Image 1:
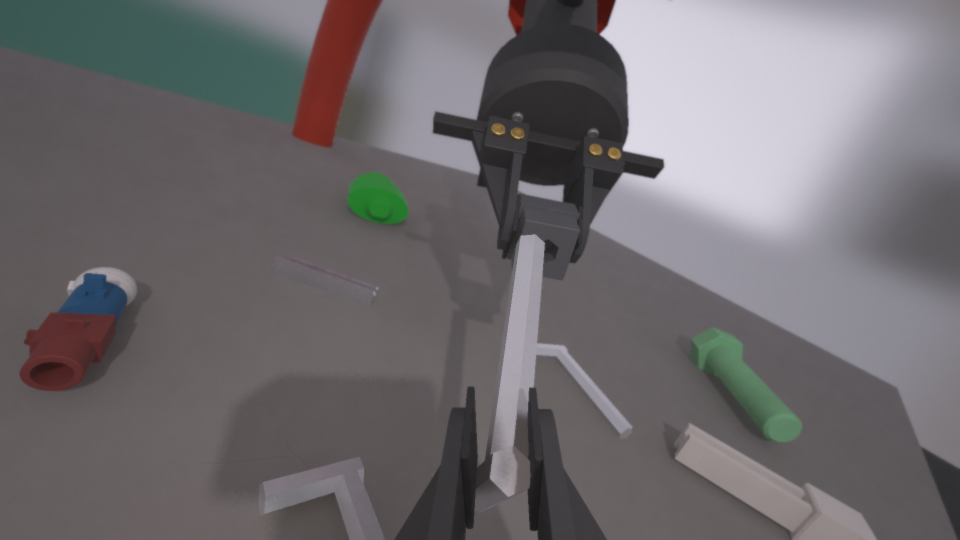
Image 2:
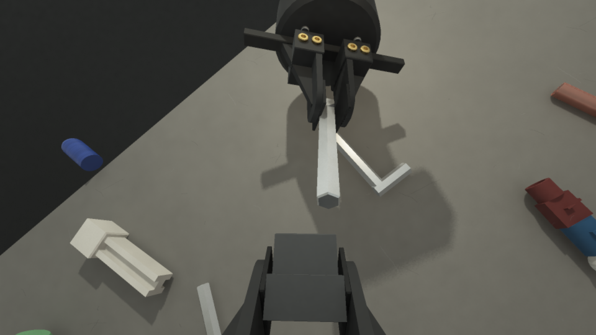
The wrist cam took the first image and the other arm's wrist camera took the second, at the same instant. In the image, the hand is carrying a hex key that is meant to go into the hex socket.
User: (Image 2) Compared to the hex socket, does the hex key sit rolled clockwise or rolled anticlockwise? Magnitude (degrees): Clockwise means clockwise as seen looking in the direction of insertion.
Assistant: clockwise, 5°
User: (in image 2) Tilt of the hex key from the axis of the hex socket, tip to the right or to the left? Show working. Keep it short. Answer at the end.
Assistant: Tip at [328, 201]
50 mm back along its center line: [327, 127]
If it were straight, that would be at [324, 97]
The difference has a component of 3.8 px to the right
At about 2.06 px/mm, that's 3.8 / 2.06 = 1.8 mm
Its tail end leans asin(1.8 / 50) = 2° that way, so its tip points to the left
Answer: left
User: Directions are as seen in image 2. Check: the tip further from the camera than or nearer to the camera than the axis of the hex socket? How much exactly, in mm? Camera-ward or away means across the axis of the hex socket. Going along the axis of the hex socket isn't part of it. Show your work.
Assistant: Image 2: tip at [328, 201], hex socket at [305, 239]
Image 1: tip at [530, 242], hex socket at [545, 251]
Let g be the gap along the axis, d the offset away from image 2's camera, and s the offset to the right in image 2
s ≈ 8.5 mm
In image 2 it looks 13.1 mm out along the axis: 0.98 g - 0.19 d + 0.01 s = 13.1
In image 1 it looks -3.8 mm out along the axis: 0.46 g + 0.78 d - 0.43 s = -3.8
Solving: g = 11.9 mm, d = -7.2 mm
Answer: nearer, 7.2 mm
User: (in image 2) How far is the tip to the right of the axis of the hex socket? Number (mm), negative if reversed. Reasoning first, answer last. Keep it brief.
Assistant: Tip at [328, 201], hex socket at [305, 239]
Gap along the axis ≈ 11.9 mm
Pushed straight in, it lands at [329, 235]
Its miss has a component of 24.4 px to the right
Scale that way ≈ 2.86 px/mm
Offset = 24.4 / 2.86 = 8.5 mm
Answer: 8.5
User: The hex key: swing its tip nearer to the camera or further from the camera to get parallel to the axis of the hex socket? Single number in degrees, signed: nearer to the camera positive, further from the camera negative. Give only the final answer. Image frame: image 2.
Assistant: -21
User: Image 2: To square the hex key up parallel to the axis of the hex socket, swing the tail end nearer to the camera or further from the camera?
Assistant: nearer
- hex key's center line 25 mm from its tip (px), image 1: [523, 304]
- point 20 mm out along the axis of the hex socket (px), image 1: [551, 279]
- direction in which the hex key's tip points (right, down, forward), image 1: [0.16, -0.74, 0.65]
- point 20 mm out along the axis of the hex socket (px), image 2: [305, 188]
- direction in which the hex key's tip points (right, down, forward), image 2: [-0.08, 0.66, -0.75]
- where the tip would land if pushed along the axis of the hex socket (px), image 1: [528, 228]
